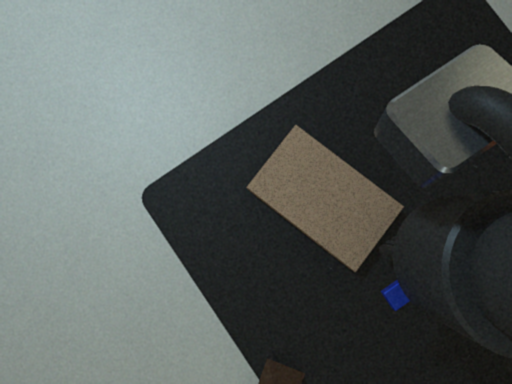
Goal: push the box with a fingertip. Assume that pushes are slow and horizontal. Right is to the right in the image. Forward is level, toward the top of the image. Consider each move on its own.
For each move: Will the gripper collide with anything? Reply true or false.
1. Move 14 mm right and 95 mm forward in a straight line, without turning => false
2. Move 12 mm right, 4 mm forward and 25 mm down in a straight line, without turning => false
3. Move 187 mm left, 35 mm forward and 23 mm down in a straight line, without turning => true
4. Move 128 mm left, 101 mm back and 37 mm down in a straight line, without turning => true
